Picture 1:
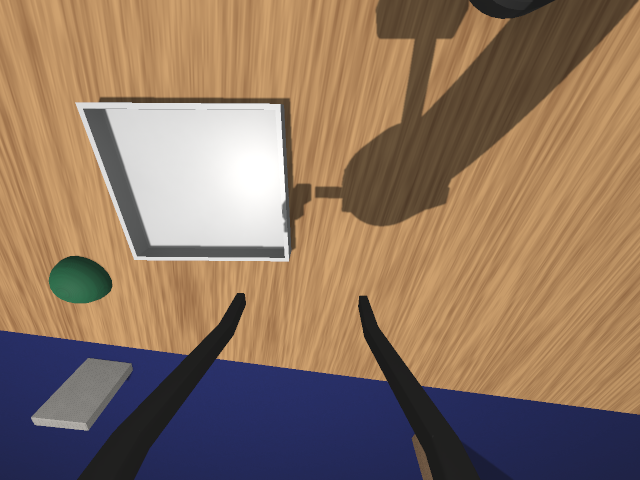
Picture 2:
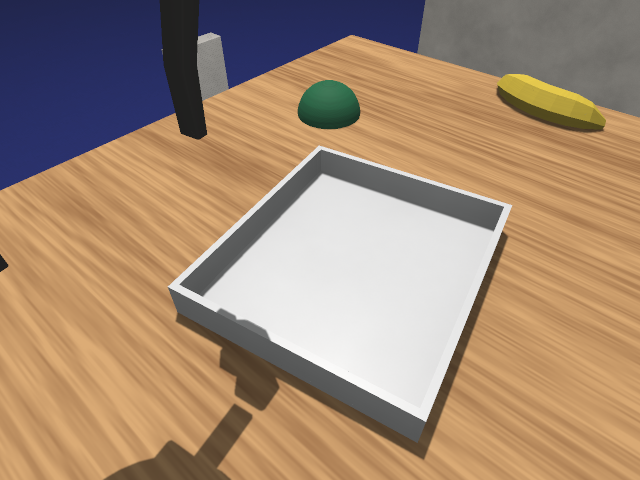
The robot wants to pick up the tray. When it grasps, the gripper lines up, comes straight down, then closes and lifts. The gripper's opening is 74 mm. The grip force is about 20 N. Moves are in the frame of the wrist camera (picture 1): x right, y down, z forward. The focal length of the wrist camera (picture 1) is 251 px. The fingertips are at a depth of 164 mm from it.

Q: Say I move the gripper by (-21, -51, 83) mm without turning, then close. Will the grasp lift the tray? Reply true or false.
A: true

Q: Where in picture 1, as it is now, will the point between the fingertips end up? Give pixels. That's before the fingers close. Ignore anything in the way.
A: (286, 228)
